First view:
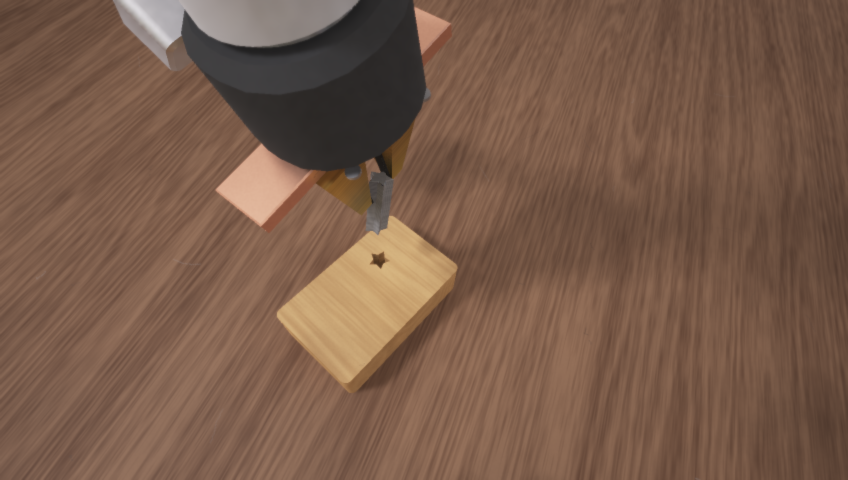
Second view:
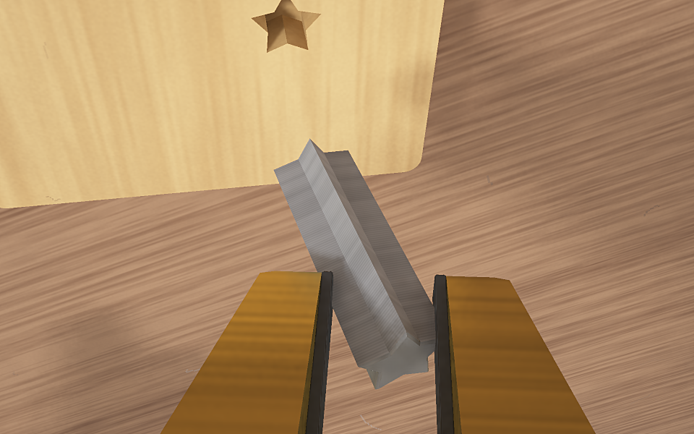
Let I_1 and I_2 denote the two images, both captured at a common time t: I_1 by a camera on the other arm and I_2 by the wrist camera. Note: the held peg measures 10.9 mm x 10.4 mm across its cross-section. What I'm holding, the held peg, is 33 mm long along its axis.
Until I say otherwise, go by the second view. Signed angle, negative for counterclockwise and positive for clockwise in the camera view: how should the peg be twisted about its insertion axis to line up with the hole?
3°
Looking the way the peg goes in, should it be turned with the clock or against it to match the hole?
With it
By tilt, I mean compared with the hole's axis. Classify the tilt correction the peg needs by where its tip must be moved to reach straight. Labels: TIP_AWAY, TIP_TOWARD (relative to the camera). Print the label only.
TIP_AWAY
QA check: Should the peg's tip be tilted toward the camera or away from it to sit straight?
The tip should be tilted 2° away from the camera.
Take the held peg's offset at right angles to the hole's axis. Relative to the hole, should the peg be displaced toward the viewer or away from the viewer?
Toward the viewer
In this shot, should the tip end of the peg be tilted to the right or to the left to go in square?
It should be tilted to the right.
